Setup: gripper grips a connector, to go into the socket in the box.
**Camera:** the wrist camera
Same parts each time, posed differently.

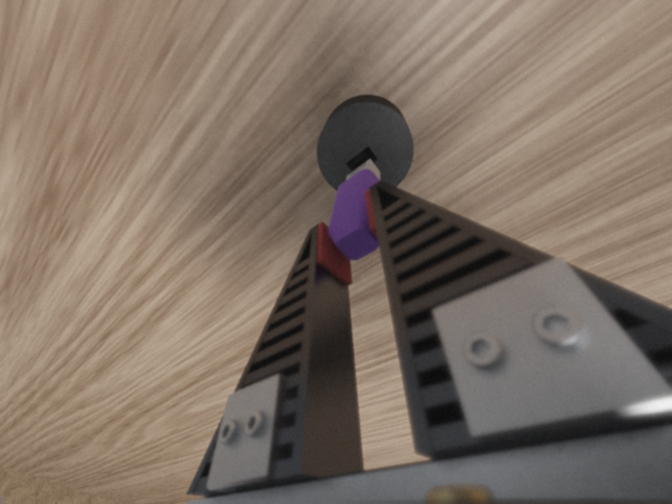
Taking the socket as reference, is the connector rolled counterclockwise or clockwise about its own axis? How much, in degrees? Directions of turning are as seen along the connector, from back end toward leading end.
0 deg
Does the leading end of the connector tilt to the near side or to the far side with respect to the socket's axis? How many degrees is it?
Near side, 2 deg
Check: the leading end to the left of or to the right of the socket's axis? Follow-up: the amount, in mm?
Right, 1.0 mm
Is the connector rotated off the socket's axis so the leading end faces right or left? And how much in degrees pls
Right, 1 deg
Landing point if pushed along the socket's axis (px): (363, 164)

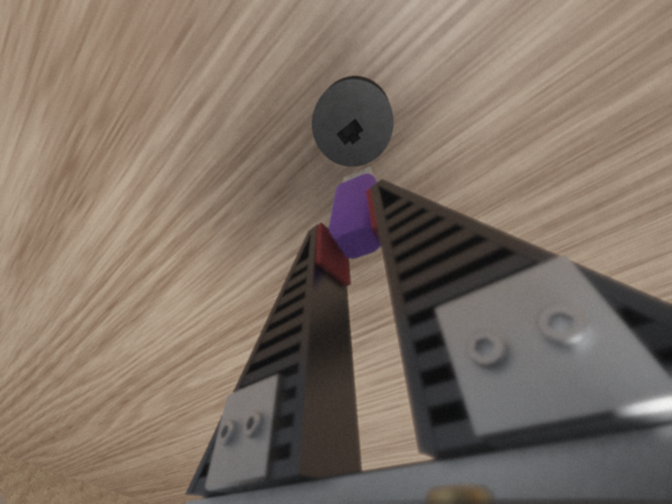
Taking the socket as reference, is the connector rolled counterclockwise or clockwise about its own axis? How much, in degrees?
Clockwise, 13 deg
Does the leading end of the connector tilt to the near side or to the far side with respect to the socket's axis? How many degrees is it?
Far side, 1 deg
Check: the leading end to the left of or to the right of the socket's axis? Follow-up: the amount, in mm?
Right, 7.1 mm
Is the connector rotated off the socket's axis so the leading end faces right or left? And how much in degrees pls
Left, 1 deg
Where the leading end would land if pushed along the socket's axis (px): (361, 149)

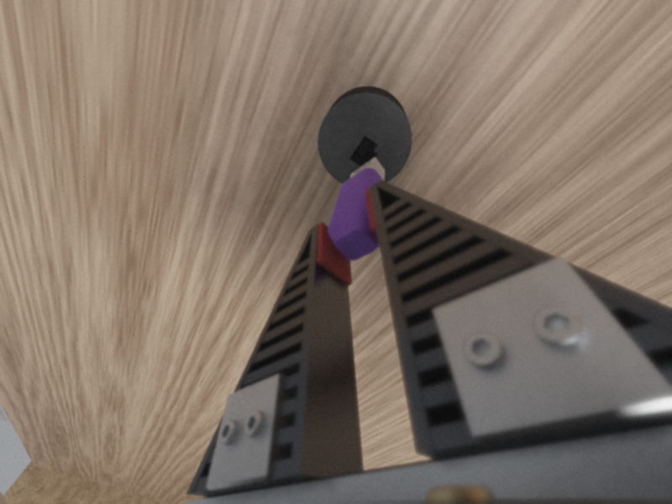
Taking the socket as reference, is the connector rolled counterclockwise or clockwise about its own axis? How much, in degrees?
Clockwise, 19 deg
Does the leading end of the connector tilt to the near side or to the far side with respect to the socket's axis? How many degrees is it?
Near side, 3 deg
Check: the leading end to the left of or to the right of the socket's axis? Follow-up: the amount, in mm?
Right, 2.5 mm
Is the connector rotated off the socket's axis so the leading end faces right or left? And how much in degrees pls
Right, 3 deg
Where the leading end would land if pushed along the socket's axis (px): (368, 157)
